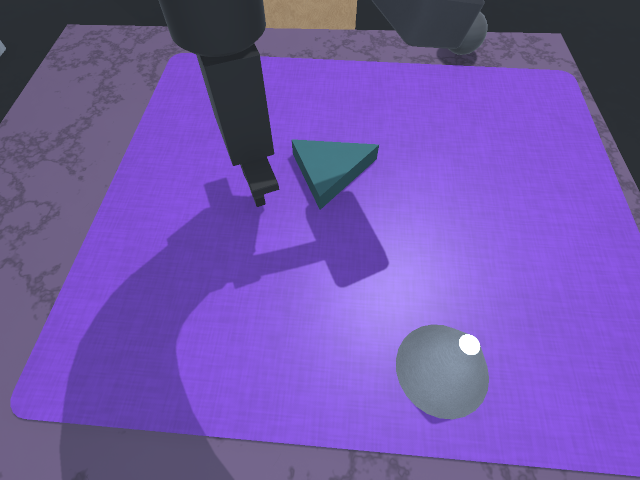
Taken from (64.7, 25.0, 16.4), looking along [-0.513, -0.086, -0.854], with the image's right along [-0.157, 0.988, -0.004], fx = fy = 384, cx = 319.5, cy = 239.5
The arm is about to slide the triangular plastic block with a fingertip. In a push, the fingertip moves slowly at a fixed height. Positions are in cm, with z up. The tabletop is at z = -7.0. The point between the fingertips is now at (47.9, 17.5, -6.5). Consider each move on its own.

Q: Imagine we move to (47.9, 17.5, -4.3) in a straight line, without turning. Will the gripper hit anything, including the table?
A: No

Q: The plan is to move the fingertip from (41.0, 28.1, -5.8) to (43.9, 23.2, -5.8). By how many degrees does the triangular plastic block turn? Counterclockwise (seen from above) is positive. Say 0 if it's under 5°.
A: 0

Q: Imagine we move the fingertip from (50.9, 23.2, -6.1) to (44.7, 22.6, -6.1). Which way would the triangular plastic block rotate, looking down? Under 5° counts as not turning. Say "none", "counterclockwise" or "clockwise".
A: clockwise

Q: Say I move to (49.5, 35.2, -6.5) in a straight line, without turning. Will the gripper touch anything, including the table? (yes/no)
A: yes

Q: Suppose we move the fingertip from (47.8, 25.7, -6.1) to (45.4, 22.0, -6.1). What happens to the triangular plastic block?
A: It slides, and turns clockwise by about 35° (seen from above).

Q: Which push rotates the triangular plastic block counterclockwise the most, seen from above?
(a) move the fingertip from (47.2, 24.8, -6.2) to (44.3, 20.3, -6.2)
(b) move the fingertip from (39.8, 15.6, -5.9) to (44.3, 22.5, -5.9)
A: (b)
